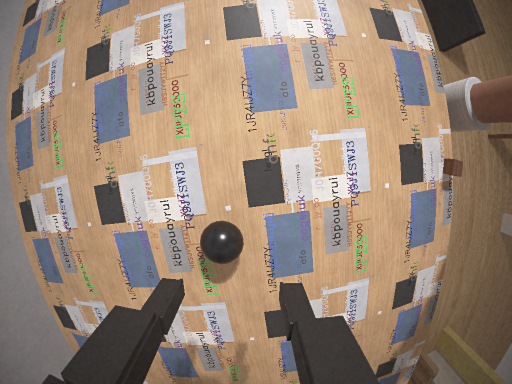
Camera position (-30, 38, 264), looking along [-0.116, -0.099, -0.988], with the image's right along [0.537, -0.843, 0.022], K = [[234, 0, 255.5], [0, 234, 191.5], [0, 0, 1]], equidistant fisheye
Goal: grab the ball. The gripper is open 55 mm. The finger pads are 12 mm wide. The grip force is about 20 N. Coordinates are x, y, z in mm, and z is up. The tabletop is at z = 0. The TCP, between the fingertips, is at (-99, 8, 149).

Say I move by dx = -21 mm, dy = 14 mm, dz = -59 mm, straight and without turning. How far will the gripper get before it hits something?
All the way

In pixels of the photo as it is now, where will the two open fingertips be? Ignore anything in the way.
(177, 259) and (242, 262)

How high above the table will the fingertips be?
90 mm

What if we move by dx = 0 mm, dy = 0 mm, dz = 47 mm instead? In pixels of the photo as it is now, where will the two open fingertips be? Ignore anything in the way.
(158, 341) and (291, 349)
